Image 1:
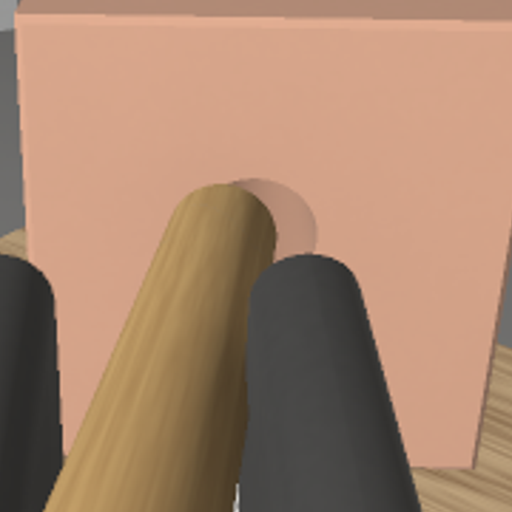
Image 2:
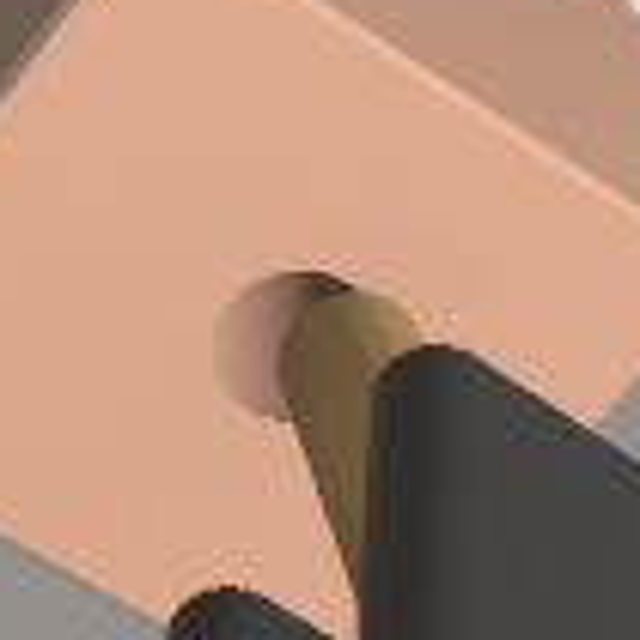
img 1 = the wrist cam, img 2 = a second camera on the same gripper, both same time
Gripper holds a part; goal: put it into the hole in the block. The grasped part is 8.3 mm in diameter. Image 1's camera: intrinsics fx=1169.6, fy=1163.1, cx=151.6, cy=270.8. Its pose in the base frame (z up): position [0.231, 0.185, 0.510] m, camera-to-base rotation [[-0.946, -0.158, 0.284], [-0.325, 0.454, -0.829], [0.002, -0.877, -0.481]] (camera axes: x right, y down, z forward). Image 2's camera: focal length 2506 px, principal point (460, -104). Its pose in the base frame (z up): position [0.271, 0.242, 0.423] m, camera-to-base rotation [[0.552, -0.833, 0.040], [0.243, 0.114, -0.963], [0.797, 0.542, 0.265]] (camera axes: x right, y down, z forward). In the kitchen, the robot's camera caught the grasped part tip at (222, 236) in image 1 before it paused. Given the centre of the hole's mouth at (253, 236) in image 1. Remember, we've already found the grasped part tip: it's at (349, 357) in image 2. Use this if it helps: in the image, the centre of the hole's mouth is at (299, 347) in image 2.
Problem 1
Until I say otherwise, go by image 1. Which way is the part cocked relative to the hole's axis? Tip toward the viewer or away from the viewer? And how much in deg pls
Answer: 8 degrees away

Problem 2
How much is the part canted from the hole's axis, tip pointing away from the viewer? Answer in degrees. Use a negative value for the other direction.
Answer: 8

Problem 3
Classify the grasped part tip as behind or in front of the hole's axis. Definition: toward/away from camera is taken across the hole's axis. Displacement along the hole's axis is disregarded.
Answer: In front

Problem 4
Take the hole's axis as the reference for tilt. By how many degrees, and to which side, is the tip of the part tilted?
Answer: 5° to the right

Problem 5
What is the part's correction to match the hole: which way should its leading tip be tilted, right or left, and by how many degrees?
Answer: Left, 5 degrees

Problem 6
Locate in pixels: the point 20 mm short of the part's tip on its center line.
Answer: (190, 344)

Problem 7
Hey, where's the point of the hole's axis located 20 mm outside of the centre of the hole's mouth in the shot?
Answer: (260, 377)

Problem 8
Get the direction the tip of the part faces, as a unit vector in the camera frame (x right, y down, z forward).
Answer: [0.15, -0.36, 0.92]

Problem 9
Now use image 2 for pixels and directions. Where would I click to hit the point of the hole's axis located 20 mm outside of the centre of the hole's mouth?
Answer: (307, 550)

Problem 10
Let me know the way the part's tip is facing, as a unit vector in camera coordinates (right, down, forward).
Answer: [-0.24, -0.33, 0.91]

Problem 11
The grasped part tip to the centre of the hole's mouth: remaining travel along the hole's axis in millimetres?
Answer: 3.1 mm

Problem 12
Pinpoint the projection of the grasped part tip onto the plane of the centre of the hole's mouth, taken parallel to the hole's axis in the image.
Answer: (347, 329)

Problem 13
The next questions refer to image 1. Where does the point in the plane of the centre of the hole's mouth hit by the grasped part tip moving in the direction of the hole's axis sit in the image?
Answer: (222, 218)

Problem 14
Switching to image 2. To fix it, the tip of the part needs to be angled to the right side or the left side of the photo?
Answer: It needs to be angled to the right side.

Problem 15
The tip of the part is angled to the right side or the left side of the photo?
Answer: It is angled to the left side.
